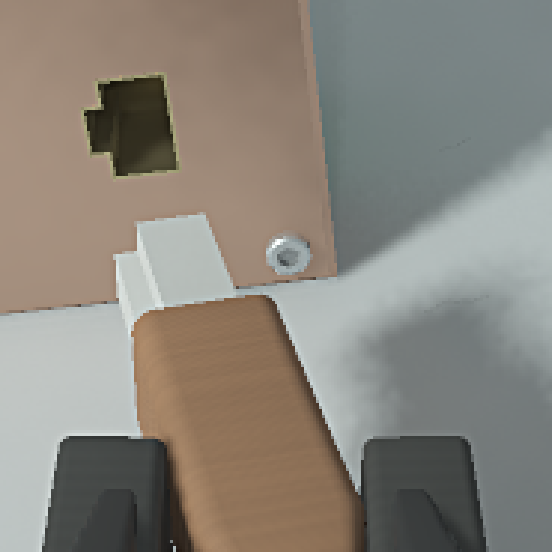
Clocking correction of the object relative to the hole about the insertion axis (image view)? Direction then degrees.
CCW 6 deg
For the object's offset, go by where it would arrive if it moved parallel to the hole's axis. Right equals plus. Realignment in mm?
-4.0 mm
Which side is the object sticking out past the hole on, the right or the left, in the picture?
right
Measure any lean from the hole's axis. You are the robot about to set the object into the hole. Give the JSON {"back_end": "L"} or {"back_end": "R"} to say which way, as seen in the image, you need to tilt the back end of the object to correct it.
{"back_end": "L"}
